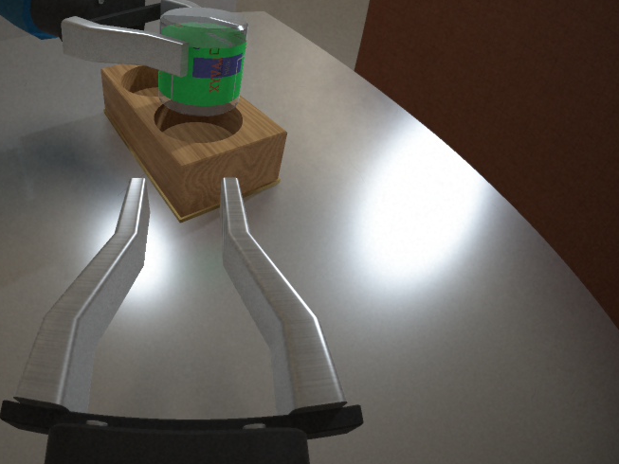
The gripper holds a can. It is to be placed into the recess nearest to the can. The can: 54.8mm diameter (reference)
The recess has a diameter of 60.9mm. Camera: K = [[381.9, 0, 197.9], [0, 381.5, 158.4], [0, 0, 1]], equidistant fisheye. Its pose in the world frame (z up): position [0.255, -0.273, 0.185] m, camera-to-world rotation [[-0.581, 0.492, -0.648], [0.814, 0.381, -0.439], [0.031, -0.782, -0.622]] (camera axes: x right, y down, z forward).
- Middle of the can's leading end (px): (198, 98)
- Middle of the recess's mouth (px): (198, 116)
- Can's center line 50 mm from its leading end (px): (203, 27)
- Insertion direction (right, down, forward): [-0.03, 0.78, 0.62]
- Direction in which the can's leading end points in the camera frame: [-0.07, 0.81, 0.58]
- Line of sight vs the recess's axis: 58°
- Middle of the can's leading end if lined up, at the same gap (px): (199, 102)
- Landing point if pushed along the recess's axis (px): (197, 112)
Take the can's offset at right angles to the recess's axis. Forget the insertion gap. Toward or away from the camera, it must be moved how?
Toward the camera
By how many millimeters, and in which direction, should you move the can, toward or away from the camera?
5.8 mm toward the camera
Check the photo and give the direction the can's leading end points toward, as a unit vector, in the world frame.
[0.06, 0.00, -1.00]
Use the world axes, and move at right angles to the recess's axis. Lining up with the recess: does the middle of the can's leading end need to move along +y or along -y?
+y
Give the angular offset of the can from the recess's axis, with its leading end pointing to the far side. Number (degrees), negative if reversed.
-3
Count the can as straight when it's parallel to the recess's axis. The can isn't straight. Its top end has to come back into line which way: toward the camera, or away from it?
toward
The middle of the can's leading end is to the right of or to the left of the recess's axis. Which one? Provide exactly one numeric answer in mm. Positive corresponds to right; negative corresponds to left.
-0.5
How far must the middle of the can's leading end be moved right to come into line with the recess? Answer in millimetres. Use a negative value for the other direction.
0.5
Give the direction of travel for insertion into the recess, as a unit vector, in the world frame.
[0.00, 0.00, -1.00]
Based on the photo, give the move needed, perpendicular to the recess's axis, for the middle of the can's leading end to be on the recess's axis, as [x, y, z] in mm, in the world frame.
[4.5, 3.8, 0.0]
